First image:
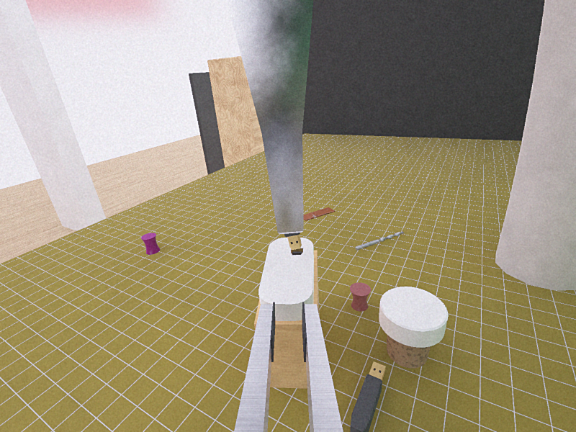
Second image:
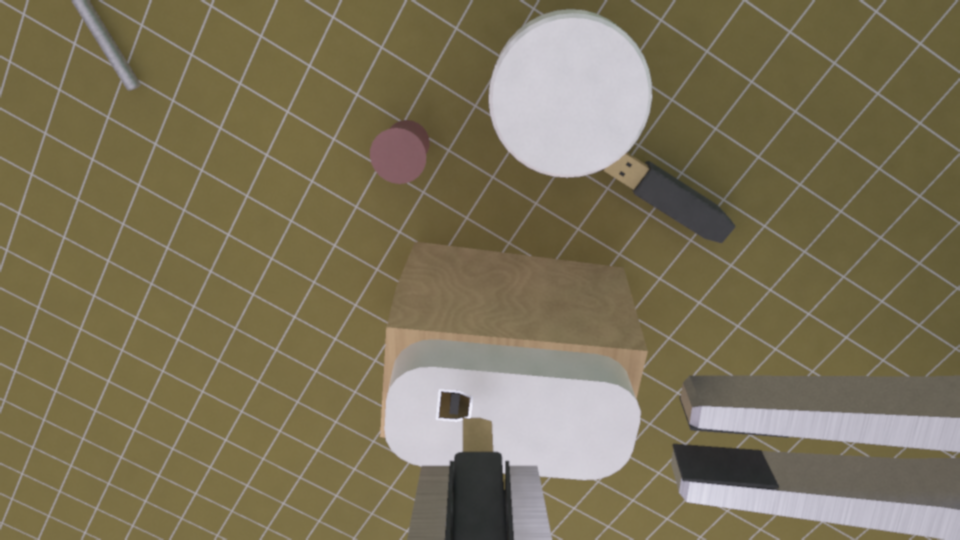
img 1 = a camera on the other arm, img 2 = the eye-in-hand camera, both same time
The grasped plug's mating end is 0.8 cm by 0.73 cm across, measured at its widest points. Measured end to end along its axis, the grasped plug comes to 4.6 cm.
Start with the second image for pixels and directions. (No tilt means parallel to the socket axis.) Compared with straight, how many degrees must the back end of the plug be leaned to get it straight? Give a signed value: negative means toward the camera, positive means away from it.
-7.2°

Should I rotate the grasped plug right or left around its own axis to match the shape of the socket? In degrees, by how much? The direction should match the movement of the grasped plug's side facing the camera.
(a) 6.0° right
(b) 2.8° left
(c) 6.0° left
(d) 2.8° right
a

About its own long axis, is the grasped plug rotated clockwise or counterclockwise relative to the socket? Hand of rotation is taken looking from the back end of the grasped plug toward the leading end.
Counterclockwise

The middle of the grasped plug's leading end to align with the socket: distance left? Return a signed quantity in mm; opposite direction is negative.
6

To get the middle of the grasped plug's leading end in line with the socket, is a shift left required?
Yes
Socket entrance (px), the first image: [296, 251]
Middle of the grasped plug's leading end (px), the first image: [295, 246]
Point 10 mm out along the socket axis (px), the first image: [296, 239]
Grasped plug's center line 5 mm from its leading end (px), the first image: [294, 240]
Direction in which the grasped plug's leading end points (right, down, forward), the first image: [0.20, 0.84, 0.51]
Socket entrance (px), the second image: [454, 405]
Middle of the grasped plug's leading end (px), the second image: [477, 428]
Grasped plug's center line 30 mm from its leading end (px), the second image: [479, 530]
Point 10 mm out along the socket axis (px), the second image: [453, 430]
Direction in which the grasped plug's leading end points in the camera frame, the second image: [-0.02, -0.53, 0.85]
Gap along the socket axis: 9 mm
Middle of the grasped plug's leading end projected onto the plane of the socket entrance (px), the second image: [477, 407]
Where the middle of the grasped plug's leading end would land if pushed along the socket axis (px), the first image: [296, 256]

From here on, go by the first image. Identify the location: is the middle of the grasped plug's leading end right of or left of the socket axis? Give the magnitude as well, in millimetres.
Left, 1 mm

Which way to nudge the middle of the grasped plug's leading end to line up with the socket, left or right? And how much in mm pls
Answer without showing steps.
Right, 1 mm
